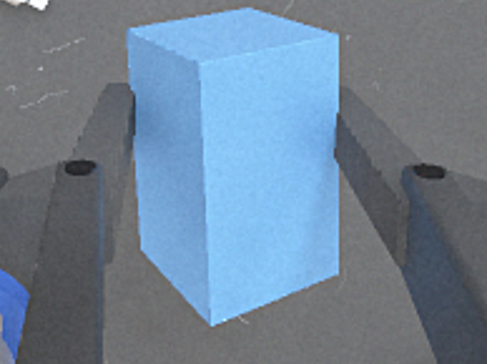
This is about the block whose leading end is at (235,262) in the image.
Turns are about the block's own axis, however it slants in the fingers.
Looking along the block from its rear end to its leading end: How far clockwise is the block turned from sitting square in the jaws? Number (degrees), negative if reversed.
-28.1
